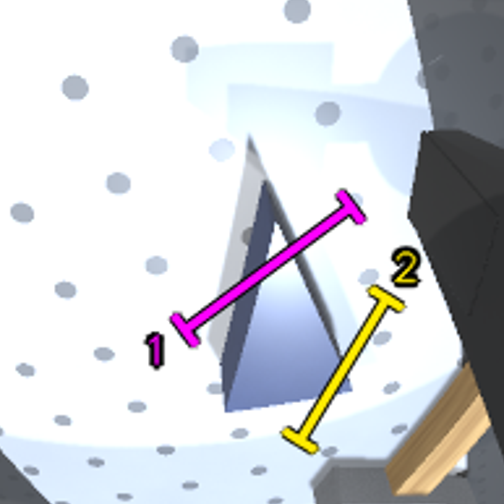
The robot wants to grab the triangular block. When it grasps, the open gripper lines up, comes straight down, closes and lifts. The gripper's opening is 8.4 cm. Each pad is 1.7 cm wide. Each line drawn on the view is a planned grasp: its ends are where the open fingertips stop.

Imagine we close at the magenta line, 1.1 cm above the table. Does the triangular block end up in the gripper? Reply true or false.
true
